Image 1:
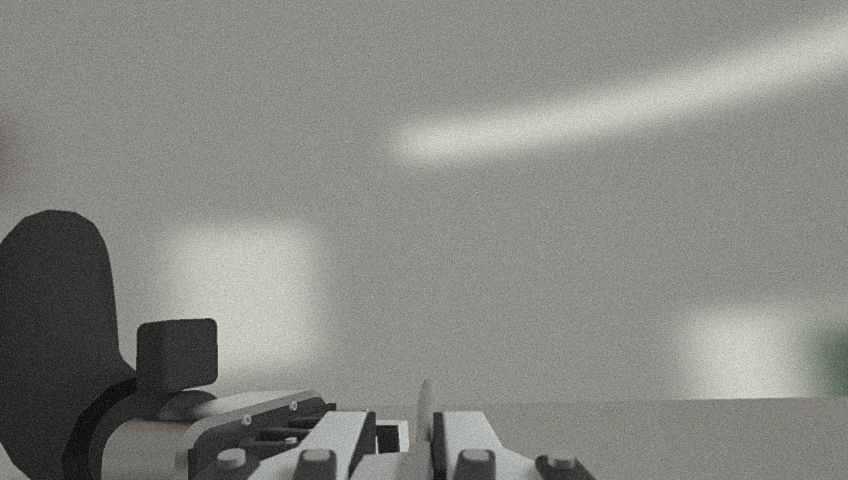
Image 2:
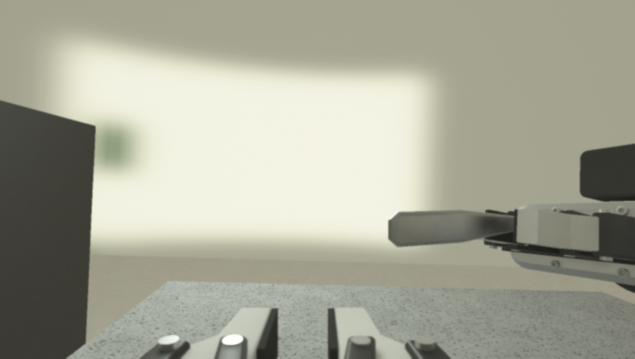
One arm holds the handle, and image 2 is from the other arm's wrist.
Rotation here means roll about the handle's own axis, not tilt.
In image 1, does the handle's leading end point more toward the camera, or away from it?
away
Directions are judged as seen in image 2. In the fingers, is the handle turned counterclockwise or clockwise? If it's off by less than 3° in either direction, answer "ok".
clockwise
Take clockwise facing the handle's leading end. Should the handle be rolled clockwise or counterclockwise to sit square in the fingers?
counterclockwise
